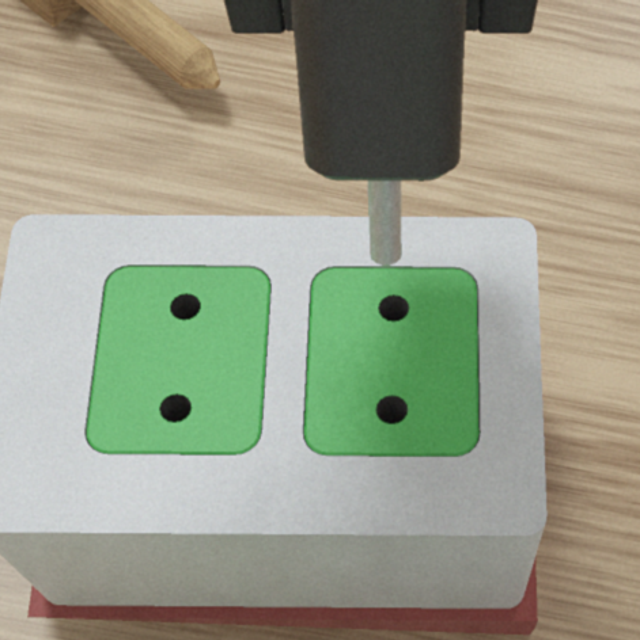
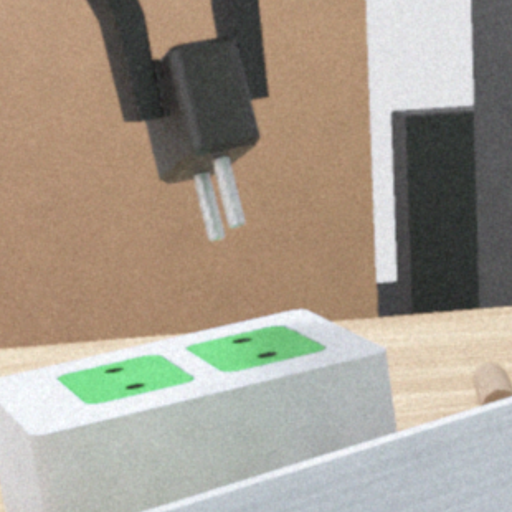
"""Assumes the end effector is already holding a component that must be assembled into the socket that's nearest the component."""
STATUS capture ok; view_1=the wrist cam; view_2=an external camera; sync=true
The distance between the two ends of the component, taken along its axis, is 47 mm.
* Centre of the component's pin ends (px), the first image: (387,216)
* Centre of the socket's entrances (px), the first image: (392,357)
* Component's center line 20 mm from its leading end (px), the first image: (384,88)
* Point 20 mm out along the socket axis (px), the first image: (390,293)
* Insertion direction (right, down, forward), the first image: [0.00, 0.37, 0.93]
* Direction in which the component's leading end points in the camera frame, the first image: [0.00, 0.65, 0.76]
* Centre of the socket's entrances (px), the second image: (254,347)
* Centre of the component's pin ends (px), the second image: (227,233)
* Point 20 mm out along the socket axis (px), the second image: (242,272)
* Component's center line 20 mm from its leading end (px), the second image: (208,158)
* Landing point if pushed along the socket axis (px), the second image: (243,342)
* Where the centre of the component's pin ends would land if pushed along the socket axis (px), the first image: (391,321)
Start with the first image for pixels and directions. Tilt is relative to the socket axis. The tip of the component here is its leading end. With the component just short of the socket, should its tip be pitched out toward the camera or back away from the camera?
Back away from the camera
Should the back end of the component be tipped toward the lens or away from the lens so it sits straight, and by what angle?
Toward the lens, 18°
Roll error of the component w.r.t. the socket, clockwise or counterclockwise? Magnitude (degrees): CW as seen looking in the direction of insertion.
0 degrees
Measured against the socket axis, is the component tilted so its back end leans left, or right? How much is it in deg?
1 degree right
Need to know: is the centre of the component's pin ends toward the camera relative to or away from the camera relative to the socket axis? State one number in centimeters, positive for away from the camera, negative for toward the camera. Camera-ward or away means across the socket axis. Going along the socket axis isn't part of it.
0.69
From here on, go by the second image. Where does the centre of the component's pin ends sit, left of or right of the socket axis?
Left
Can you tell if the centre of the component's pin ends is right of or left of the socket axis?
Left
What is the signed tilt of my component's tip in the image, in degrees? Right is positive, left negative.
6°
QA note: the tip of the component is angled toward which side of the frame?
Right
